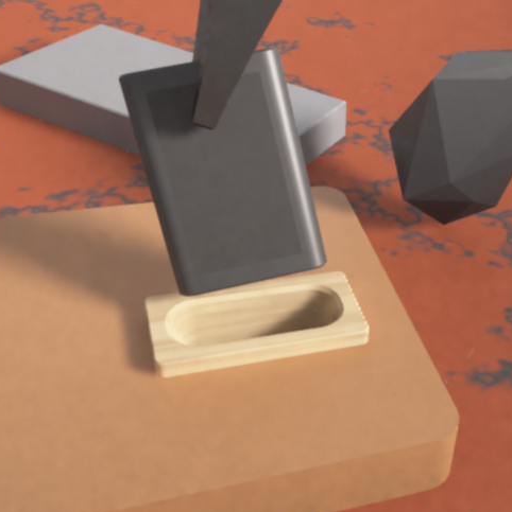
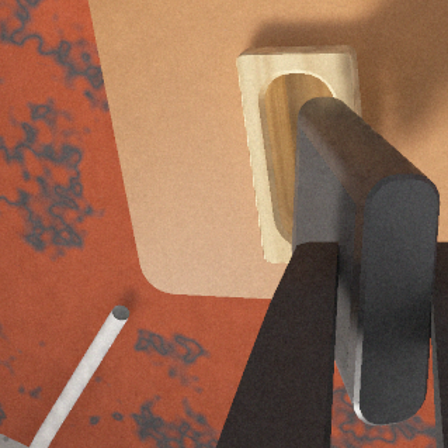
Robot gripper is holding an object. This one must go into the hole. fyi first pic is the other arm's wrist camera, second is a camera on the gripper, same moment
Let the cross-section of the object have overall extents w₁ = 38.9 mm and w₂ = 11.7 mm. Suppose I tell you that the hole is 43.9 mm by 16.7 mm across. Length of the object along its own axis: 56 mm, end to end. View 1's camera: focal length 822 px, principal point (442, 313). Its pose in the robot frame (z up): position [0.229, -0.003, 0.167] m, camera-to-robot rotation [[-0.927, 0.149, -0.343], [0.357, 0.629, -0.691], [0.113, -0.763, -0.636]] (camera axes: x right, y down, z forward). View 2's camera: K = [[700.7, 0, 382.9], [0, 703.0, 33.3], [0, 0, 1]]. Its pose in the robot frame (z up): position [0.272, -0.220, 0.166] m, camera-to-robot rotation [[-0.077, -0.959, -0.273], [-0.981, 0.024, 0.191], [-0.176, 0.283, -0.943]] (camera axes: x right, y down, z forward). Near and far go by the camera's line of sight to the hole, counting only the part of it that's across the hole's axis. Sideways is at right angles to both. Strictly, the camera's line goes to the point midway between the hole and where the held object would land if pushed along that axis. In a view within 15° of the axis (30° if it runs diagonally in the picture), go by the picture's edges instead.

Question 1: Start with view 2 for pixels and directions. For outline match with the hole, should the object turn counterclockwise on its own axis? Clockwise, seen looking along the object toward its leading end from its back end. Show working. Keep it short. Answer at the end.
Across its leading end, its midline runs from (297, 183) to (342, 181)
Matched to the hole, that would run from (297, 186) to (342, 178)
So it's rolled about 9° clockwise
Answer: Yes
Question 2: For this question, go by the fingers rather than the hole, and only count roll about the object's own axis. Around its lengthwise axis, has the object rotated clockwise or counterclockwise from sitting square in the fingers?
Clockwise
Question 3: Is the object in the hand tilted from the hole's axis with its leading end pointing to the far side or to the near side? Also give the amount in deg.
Far side, 22°
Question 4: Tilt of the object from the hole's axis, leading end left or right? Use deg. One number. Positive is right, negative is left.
-19
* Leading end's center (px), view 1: (254, 278)
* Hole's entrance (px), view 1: (257, 313)
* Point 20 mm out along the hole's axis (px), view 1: (254, 252)
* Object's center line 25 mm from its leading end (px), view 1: (231, 185)
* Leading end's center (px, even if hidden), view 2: (319, 182)
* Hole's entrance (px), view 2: (304, 163)
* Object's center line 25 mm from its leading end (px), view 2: (347, 224)
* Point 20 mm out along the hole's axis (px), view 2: (277, 208)
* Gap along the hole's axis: 7.3 mm
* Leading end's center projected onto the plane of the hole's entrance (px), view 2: (328, 167)
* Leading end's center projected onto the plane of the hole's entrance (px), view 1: (255, 299)
